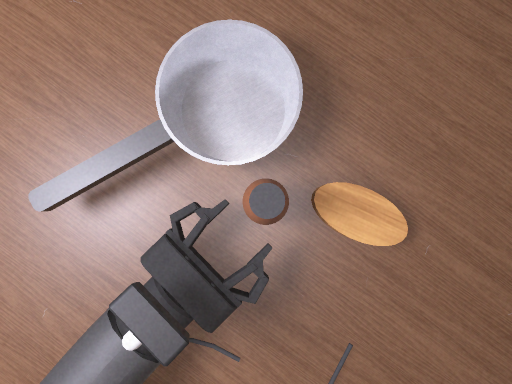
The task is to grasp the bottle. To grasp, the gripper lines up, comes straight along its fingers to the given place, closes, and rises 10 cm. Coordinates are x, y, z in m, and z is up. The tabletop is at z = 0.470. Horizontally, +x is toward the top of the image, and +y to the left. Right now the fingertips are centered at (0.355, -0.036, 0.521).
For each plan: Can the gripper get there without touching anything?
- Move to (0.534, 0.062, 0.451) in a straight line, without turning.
No.
